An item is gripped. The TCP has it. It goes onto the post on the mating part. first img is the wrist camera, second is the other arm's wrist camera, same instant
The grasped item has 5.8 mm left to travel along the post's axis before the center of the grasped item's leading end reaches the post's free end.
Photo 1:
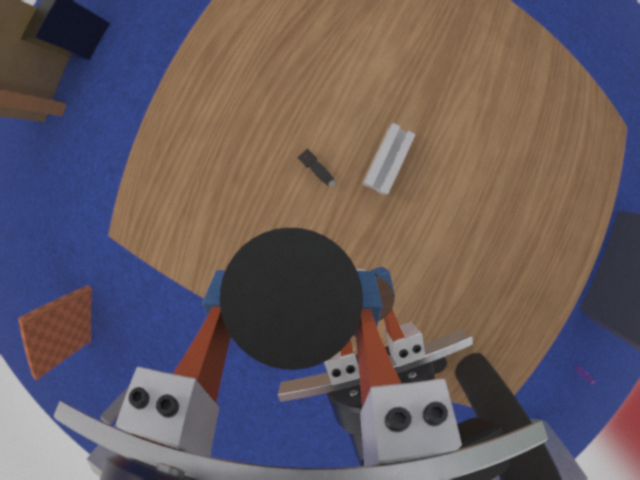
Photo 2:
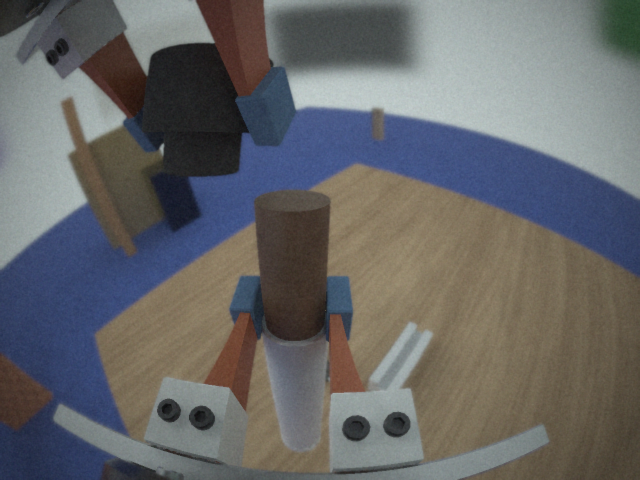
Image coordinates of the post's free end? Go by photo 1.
(371, 299)
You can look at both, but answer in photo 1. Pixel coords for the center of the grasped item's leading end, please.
(292, 293)
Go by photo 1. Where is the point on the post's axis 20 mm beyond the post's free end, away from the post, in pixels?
(383, 308)
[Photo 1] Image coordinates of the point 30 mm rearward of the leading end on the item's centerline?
(291, 299)
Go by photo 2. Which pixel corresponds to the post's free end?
(292, 199)
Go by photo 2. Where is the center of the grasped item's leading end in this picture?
(201, 170)
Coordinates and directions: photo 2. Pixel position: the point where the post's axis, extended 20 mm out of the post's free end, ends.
(292, 117)
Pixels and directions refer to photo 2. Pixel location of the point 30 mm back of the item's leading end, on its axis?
(210, 72)
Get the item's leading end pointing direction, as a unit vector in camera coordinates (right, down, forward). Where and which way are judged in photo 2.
[-0.14, 0.91, 0.40]
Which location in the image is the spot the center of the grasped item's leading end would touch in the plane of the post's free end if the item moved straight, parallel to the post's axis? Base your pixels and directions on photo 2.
(202, 188)
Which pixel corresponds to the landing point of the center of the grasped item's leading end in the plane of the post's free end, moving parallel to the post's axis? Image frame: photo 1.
(294, 291)
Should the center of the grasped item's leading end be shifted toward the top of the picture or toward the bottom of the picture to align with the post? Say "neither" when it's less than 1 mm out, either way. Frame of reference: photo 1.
down
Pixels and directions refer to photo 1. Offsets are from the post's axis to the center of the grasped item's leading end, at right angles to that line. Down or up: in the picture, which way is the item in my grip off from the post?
up
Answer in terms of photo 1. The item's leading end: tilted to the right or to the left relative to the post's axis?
left
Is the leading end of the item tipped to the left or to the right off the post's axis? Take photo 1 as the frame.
left
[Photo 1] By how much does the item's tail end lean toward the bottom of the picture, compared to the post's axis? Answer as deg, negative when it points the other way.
-4.8
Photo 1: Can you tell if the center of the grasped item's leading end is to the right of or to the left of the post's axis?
left
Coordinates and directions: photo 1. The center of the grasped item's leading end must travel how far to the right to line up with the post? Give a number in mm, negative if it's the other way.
+31
